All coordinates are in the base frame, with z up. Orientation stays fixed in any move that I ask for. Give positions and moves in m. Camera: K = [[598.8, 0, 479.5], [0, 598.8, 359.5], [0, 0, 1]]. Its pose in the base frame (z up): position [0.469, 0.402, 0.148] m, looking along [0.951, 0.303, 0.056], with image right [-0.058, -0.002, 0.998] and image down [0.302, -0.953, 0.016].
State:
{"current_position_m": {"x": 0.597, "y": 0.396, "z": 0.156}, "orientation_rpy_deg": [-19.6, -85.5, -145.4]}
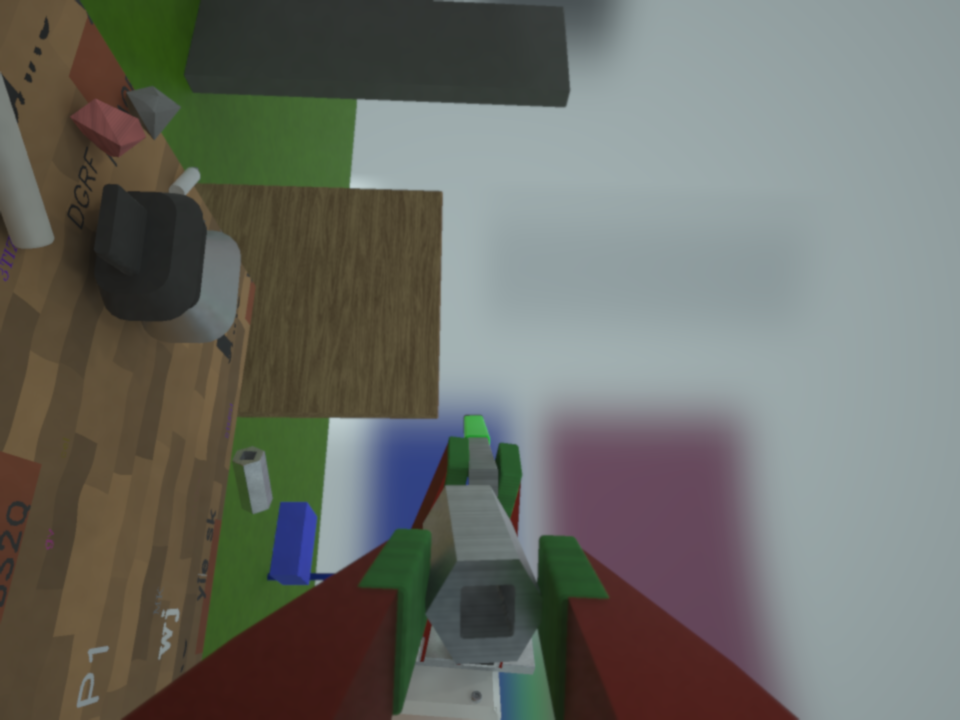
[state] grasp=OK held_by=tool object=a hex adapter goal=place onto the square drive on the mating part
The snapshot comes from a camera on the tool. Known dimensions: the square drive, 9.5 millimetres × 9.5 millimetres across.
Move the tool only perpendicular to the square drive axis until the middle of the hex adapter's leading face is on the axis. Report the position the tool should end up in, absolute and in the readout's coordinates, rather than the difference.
{"x": 0.597, "y": 0.396, "z": 0.162}

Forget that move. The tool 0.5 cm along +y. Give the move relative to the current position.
{"x": 0.000, "y": 0.005, "z": 0.000}
